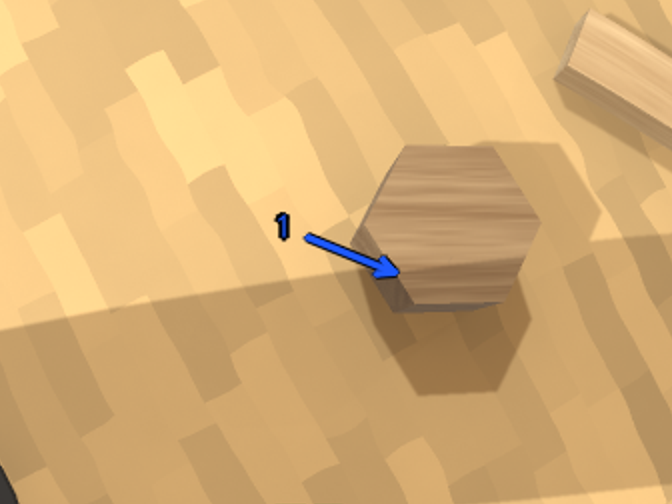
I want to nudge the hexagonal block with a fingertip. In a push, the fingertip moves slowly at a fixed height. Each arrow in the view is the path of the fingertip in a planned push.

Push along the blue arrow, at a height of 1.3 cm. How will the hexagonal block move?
It slides, and turns counterclockwise by about 20° (seen from above).
